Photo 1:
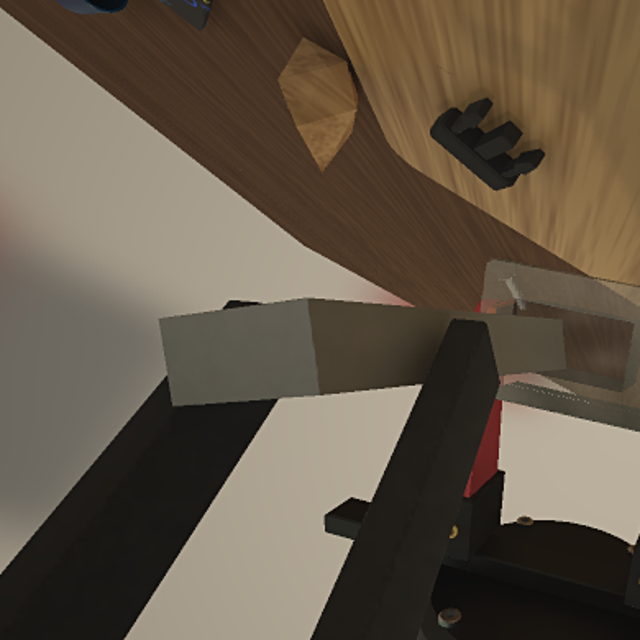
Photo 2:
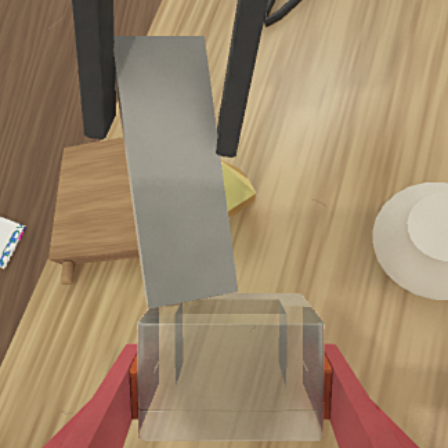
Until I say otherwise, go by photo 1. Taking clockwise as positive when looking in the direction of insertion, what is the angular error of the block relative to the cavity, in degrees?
-17°
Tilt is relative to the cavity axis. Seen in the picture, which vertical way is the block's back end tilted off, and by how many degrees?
Up, 4°
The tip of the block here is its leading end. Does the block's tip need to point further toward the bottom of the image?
No
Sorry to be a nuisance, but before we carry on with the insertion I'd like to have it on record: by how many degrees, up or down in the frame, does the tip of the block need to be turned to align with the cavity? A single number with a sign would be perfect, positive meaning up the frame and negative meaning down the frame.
+4°
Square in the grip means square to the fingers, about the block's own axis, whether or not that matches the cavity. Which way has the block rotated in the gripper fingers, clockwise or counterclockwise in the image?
Counterclockwise
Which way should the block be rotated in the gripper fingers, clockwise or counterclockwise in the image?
Clockwise
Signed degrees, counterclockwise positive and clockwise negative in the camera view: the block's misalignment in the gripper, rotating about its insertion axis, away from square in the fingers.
10°
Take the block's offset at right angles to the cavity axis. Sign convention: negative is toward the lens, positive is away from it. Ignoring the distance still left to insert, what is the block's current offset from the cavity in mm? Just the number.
9
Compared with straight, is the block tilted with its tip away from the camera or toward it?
It's tilted with its tip toward the camera.
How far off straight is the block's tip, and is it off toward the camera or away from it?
7°, toward the camera
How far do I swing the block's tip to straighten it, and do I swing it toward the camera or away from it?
7°, away from the camera
